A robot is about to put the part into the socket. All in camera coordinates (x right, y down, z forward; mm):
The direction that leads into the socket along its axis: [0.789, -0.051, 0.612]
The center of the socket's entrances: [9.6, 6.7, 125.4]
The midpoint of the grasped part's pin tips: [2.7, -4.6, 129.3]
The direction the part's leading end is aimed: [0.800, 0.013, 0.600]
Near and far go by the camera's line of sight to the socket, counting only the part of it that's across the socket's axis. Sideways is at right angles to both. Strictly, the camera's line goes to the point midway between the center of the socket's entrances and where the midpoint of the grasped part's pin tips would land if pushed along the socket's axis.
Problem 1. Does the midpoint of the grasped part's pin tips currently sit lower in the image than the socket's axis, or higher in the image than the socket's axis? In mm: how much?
higher, 11.9 mm
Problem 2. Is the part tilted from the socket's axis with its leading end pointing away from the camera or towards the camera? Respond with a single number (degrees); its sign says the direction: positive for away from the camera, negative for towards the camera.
-1
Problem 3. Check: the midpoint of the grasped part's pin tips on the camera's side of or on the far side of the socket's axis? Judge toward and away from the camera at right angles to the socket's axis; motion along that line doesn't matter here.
far side
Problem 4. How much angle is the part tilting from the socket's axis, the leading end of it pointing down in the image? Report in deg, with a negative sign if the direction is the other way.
4
